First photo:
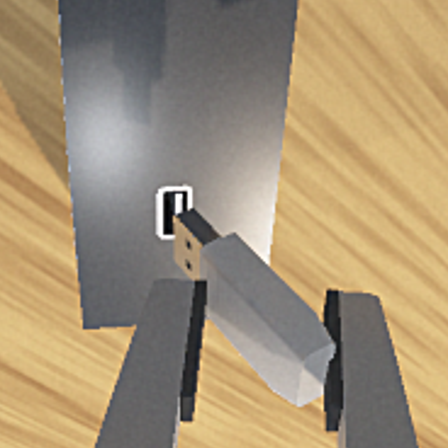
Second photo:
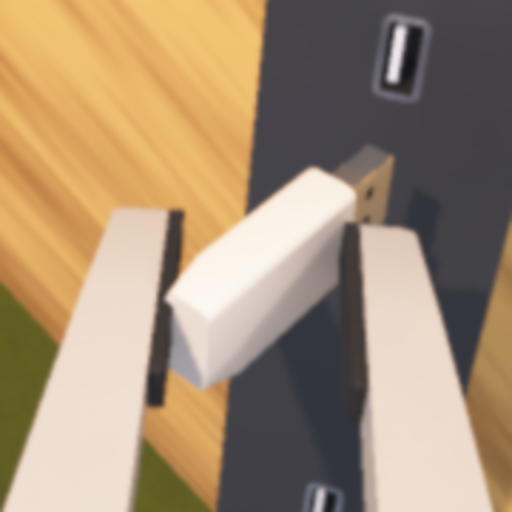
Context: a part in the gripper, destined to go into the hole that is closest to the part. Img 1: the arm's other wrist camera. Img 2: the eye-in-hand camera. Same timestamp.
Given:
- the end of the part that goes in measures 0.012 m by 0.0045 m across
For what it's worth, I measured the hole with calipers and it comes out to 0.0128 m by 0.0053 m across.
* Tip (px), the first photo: [183, 233]
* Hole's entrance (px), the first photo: [174, 212]
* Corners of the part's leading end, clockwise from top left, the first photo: [172, 213], [193, 206], [192, 252], [173, 260]
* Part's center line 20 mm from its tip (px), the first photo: [241, 296]
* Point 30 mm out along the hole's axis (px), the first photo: [193, 315]
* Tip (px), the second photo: [376, 181]
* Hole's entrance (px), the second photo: [401, 59]
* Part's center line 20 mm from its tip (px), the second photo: [294, 251]
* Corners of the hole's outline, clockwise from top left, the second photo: [390, 20], [425, 26], [412, 96], [378, 89]
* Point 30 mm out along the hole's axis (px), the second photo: [367, 171]
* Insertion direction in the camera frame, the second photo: [0.27, -0.51, 0.82]
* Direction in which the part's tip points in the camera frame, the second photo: [0.64, -0.41, 0.65]
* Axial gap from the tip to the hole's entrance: 18.0 mm
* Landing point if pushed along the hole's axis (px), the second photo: [396, 115]
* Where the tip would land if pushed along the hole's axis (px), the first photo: [172, 175]
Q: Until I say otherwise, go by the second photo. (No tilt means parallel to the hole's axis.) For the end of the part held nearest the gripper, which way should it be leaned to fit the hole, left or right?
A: right
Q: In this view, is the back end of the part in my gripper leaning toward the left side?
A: Yes
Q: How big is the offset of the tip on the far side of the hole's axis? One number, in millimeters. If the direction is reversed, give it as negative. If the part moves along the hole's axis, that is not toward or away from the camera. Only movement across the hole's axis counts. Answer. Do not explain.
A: 10.4
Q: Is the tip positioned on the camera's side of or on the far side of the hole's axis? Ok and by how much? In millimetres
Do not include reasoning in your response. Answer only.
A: 10.4 mm to the far side
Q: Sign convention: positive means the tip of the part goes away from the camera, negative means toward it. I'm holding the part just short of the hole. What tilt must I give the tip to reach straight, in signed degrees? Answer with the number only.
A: 4.3
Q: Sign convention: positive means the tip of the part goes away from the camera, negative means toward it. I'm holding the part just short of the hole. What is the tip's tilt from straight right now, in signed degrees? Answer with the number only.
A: -4.3
